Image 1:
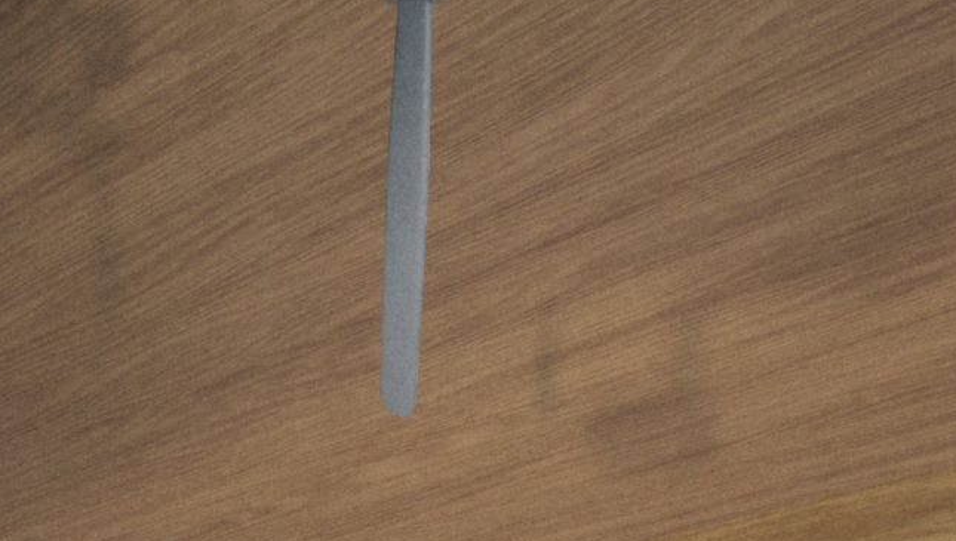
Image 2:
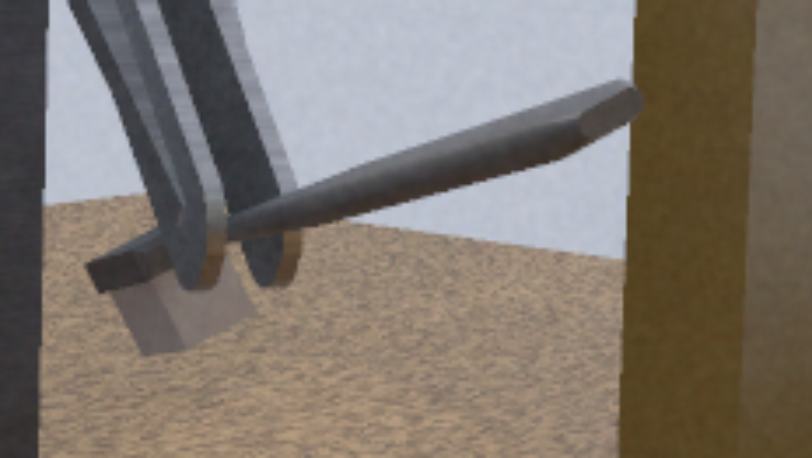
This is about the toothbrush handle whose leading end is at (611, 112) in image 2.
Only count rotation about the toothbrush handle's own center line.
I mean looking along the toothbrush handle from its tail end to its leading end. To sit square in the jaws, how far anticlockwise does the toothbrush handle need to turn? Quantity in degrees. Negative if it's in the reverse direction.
26

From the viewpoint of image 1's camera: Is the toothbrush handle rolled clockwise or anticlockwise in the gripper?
clockwise

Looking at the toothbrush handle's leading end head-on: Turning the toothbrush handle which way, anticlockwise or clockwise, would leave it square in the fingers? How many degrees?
26° clockwise

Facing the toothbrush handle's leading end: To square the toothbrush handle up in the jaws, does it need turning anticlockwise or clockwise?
clockwise

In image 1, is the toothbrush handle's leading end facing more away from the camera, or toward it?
away
